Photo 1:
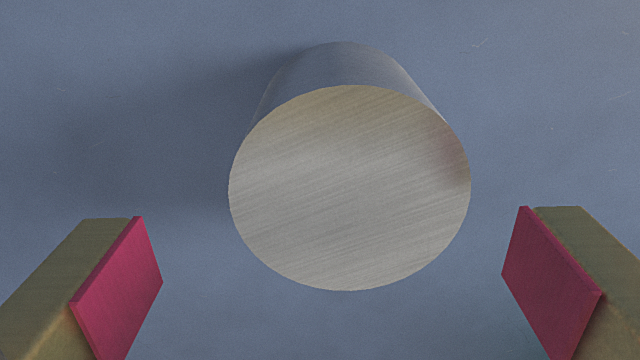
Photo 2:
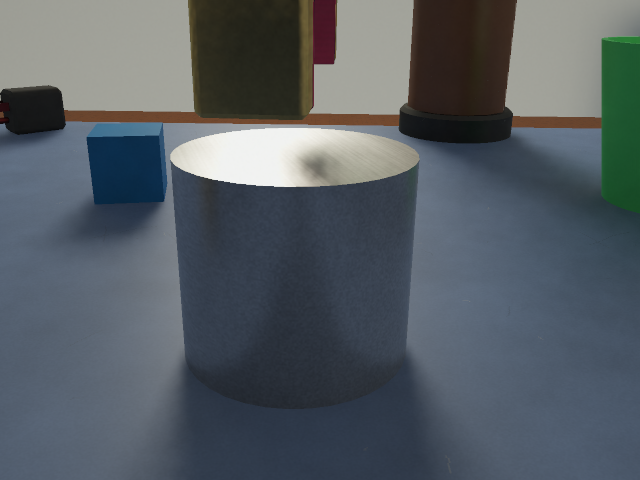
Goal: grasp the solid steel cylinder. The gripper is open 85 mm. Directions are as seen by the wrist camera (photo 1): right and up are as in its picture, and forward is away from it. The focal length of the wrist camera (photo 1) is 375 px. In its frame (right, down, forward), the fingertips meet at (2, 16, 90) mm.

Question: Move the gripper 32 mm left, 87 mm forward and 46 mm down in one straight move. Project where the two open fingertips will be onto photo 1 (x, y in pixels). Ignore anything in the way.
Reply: (168, 312) and (347, 309)

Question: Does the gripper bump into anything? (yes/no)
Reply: yes

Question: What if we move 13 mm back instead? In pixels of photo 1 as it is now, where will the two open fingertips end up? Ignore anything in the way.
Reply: (126, 261) and (540, 251)

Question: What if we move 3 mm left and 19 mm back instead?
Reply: (93, 268) and (542, 258)

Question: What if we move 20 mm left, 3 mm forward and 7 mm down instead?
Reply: (79, 276) and (420, 268)
